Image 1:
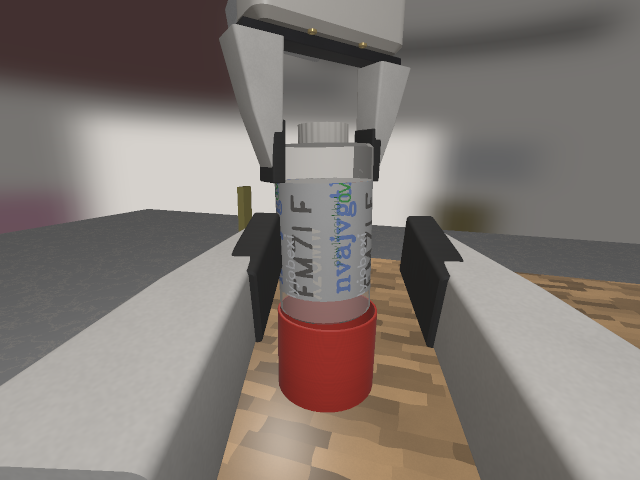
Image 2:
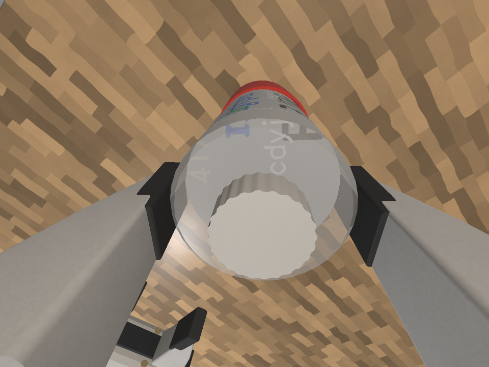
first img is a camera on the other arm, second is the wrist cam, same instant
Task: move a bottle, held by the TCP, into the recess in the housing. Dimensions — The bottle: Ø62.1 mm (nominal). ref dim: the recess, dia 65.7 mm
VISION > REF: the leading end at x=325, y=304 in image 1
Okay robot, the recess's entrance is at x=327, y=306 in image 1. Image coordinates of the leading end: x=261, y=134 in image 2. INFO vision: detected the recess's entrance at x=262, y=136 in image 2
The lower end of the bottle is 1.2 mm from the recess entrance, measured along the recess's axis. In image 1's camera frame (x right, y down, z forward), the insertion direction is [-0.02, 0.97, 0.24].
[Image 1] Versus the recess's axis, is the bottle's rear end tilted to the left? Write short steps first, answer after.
Leading end at x=325, y=304
50 mm back along its center line: x=324, y=234
If it were straight, that would be at x=326, y=234
The difference has a component of 2.7 px to the left
At about 1.51 px/mm, that's 2.7 / 1.51 = 1.8 mm
Its rear end leans asin(1.8 / 50) = 2° that way, so its leading end points to the right
=> yes
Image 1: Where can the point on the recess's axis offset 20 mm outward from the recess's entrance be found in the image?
x=328, y=279
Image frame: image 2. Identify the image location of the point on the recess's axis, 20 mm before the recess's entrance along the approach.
x=263, y=144
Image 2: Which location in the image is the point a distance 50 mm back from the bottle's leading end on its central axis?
x=261, y=157
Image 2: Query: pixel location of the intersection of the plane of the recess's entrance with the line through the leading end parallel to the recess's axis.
x=261, y=134
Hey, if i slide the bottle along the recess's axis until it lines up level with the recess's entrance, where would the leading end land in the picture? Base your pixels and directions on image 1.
x=325, y=305
